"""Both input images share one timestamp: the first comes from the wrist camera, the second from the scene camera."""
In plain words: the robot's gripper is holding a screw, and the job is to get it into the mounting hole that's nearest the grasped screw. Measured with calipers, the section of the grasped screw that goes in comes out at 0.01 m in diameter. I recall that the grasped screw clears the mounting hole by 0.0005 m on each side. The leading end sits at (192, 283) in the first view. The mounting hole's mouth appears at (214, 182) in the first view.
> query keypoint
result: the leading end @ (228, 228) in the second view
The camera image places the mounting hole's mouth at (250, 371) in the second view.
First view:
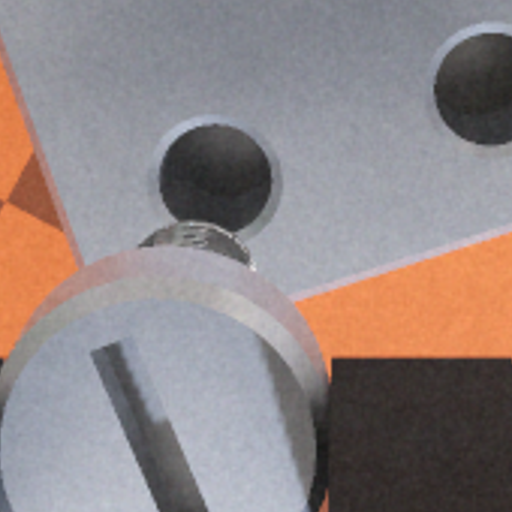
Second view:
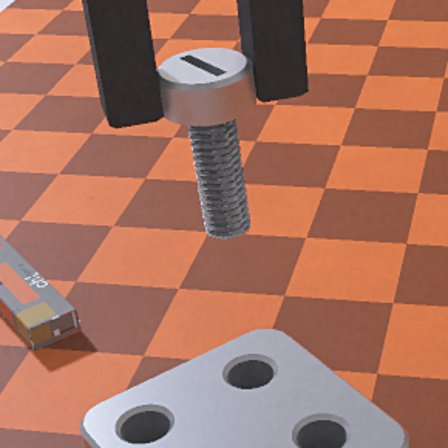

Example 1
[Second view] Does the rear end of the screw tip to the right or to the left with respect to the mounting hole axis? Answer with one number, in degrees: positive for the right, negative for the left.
-2

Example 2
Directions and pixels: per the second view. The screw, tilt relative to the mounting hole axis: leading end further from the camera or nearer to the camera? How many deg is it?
0°

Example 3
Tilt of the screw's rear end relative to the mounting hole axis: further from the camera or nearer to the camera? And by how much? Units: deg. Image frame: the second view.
0°
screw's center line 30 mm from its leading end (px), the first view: (166, 409)
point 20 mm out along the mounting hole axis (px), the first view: (198, 226)
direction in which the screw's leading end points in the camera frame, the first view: [-0.03, -0.17, 0.99]
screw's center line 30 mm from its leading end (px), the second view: (208, 99)
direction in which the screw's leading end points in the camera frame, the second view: [0.05, 0.82, 0.57]
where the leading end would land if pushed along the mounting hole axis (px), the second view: (245, 372)
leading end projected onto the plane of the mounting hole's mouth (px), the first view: (226, 183)

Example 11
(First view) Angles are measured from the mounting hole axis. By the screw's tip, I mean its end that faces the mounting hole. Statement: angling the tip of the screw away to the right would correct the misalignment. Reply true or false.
true

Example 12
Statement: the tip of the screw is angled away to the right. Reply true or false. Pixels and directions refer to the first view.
false
